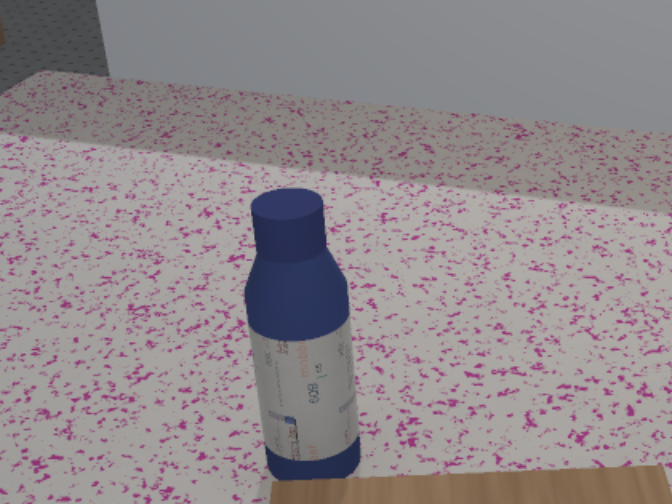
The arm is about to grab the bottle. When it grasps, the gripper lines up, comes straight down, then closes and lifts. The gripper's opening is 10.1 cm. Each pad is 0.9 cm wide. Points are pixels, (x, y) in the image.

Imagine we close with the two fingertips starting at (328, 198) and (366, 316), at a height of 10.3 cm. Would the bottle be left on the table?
Yes
